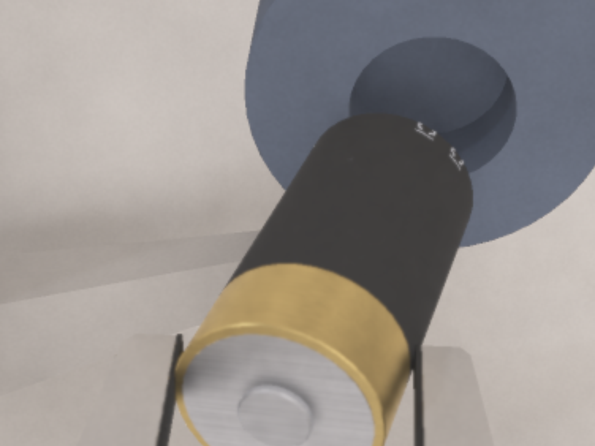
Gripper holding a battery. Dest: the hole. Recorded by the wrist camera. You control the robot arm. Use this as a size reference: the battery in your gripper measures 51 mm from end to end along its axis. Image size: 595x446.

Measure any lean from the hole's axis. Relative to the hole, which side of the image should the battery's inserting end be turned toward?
Left
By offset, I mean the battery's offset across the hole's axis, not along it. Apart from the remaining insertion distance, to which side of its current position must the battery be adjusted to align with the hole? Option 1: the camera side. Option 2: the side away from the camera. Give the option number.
1
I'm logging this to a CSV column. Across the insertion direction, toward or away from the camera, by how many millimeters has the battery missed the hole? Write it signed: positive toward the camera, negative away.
-2.7
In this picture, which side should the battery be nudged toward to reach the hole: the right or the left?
It should be nudged toward the right.
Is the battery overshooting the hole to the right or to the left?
left
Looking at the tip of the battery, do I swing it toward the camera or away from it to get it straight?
Toward
